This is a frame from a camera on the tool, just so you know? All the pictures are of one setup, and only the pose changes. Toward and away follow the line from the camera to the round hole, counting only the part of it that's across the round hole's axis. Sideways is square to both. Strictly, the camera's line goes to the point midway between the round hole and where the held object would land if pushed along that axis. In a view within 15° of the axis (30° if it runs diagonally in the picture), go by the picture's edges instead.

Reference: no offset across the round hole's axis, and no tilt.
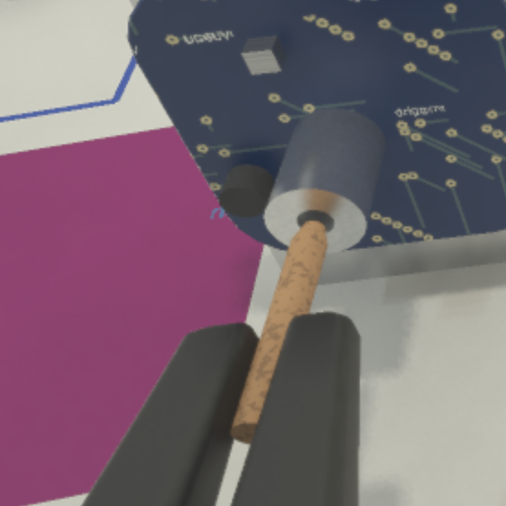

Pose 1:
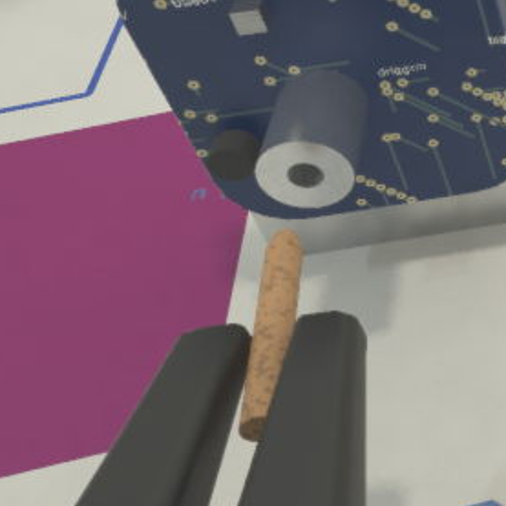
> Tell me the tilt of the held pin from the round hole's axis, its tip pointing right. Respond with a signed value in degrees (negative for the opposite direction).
-5
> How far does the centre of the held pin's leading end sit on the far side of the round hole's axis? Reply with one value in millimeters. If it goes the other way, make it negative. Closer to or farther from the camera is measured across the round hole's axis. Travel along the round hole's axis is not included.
2.5
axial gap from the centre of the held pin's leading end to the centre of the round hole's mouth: 8.6 mm

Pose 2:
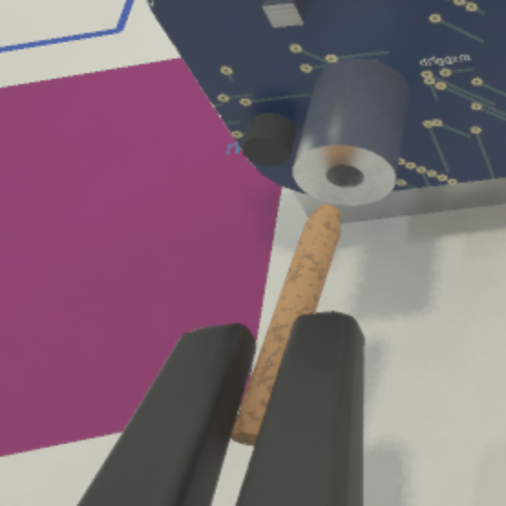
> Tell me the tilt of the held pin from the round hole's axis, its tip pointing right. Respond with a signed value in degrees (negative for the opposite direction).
5
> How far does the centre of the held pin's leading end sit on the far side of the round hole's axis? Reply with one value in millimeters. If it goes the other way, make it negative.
2.6
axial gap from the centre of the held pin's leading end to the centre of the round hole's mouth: 3.6 mm

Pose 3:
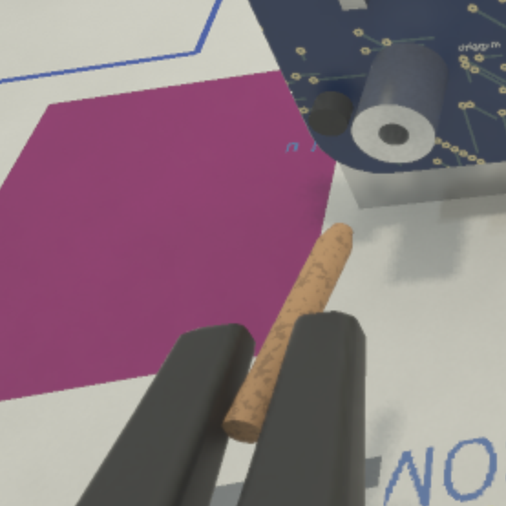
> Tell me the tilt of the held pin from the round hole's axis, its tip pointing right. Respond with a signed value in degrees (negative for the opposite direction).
8
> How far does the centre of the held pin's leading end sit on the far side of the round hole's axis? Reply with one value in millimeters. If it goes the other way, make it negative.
-6.7
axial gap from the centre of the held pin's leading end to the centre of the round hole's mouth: 25.2 mm
